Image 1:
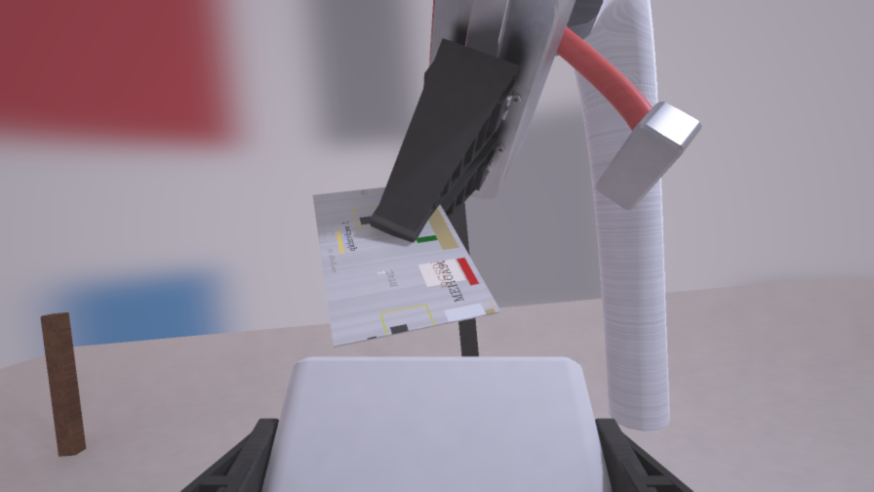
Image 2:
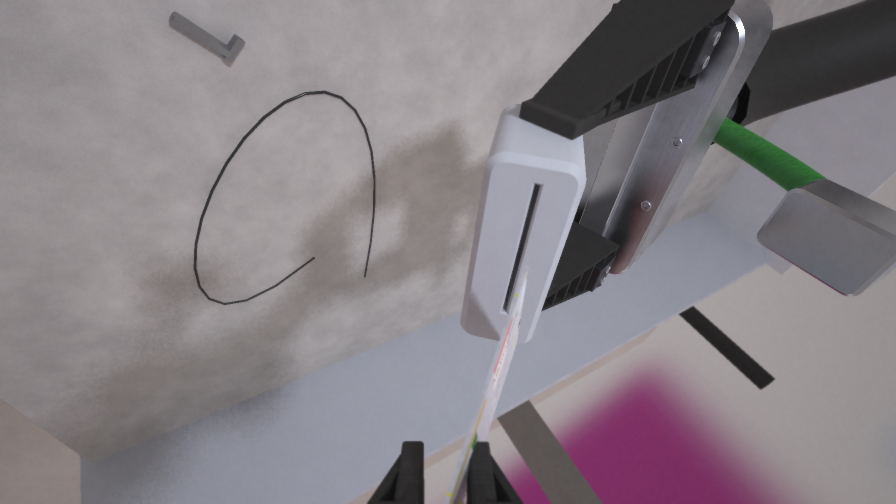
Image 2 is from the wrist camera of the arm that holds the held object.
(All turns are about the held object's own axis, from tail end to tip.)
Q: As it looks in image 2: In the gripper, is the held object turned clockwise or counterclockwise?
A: Counterclockwise

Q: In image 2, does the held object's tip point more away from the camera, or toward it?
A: Away

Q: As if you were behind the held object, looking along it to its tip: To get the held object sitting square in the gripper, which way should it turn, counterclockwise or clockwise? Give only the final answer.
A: Clockwise

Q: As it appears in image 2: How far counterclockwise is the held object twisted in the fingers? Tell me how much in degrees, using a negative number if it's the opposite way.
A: 5.4

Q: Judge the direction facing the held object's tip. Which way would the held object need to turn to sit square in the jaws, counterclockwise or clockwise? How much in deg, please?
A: Counterclockwise, 5.4 degrees
